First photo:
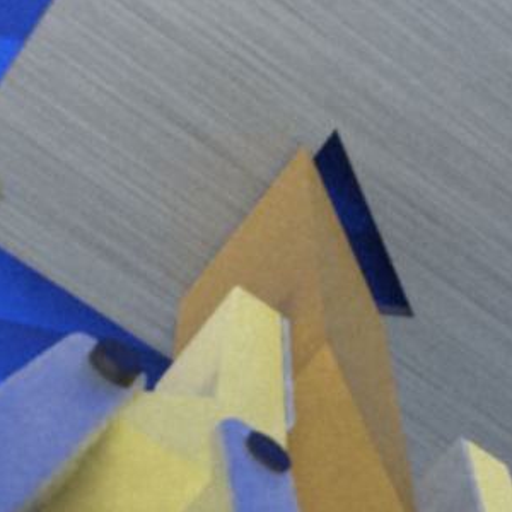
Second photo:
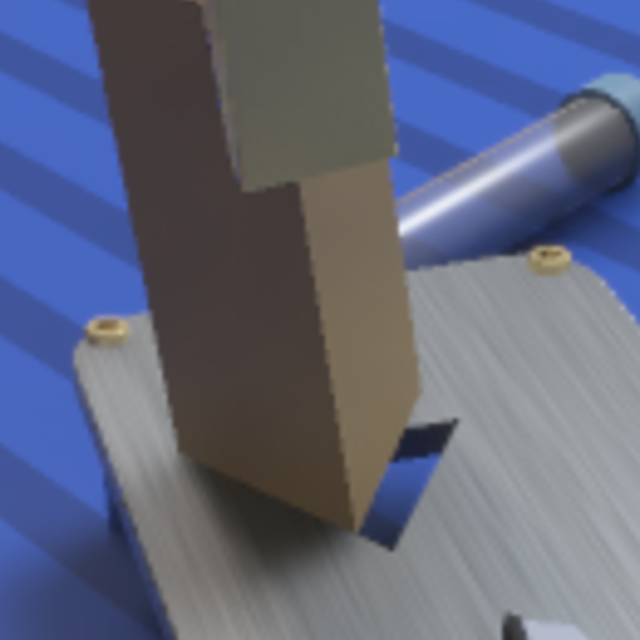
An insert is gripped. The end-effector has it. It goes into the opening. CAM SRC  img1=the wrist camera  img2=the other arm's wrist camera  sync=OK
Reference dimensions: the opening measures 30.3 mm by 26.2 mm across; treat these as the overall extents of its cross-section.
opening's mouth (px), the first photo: [319, 250]
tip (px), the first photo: [289, 259]
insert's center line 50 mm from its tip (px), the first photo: [300, 439]
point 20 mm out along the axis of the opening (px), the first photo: [331, 297]
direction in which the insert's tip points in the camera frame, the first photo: [0.03, -0.50, 0.87]
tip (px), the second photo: [318, 457]
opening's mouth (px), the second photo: [353, 475]
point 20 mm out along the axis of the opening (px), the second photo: [344, 316]
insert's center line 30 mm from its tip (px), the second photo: [278, 223]
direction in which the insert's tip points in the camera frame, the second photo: [0.15, 0.82, 0.55]
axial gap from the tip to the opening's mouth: 1.4 mm
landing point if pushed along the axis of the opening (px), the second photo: [319, 467]
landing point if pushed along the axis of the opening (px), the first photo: [288, 256]
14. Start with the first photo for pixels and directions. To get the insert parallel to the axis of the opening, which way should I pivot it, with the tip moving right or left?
left
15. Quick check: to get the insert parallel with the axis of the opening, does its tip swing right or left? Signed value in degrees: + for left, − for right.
+3
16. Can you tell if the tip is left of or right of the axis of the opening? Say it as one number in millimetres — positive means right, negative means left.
-4.4
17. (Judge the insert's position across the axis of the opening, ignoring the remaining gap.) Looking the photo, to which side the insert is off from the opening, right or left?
Left
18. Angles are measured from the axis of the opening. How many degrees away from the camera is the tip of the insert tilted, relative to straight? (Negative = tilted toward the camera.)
-5°
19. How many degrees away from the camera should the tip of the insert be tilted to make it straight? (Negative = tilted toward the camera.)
5°
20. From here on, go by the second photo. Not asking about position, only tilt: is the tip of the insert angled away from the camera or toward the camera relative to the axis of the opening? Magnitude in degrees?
away, 3 deg
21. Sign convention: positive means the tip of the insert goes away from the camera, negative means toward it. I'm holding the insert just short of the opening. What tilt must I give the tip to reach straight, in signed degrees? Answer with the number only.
-3
